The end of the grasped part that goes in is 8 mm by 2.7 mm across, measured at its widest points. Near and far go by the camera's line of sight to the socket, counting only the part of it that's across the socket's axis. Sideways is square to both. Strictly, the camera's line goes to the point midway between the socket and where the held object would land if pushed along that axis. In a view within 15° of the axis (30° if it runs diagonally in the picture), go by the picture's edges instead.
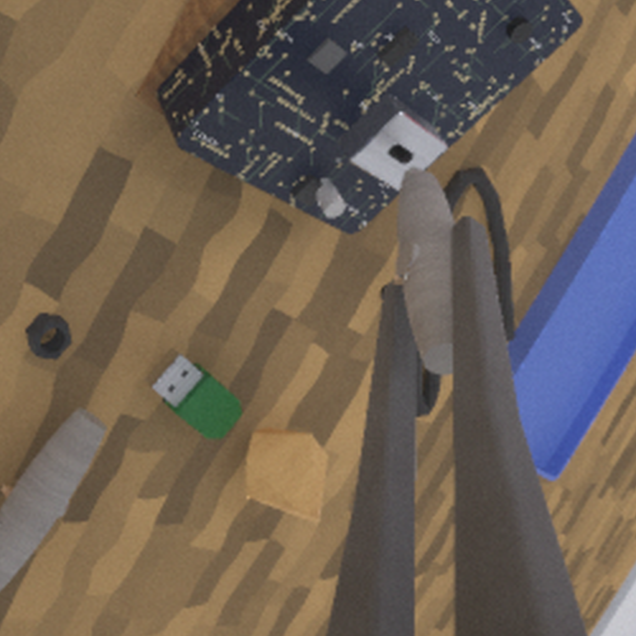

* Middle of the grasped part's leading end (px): [417, 170]
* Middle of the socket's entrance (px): [400, 154]
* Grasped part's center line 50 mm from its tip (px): [439, 314]
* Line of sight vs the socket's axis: 52°
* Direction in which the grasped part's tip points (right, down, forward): [-0.10, -0.60, 0.79]
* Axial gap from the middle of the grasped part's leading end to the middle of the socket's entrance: 5.6 mm
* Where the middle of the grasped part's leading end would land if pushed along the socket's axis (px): [406, 154]
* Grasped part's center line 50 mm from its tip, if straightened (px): [526, 327]
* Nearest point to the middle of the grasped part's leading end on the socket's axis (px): [411, 169]

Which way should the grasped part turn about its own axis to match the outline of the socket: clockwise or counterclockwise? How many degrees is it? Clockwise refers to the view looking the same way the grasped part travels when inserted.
Unclear from this view: probably between 34° clockwise and 4° clockwise. I'd look again from closer, or from another side.

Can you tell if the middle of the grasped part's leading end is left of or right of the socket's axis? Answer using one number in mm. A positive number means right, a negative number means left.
1.0

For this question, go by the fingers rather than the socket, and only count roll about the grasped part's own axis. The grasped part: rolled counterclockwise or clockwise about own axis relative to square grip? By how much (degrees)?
Can't tell exactly from this view: somewhere between 3° counterclockwise and 33° counterclockwise. I'd look again from closer, or from another side.

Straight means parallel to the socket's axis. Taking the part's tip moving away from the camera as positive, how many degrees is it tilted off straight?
21°

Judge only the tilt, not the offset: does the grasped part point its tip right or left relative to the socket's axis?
Right
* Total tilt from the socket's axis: 26°
